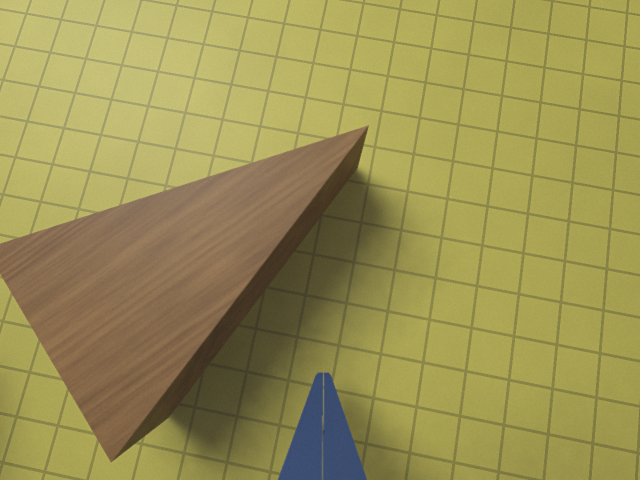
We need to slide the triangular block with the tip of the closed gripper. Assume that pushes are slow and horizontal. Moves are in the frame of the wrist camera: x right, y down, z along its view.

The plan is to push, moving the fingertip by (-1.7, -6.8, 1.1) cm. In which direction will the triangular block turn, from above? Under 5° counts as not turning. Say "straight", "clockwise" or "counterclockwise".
counterclockwise

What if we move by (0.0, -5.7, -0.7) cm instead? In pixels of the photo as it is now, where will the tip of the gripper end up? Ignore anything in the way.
(323, 218)

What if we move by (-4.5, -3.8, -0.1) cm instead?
(197, 271)

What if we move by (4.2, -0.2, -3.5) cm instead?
(479, 416)

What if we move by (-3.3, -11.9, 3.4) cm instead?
(250, 86)

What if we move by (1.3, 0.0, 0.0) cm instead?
(358, 376)
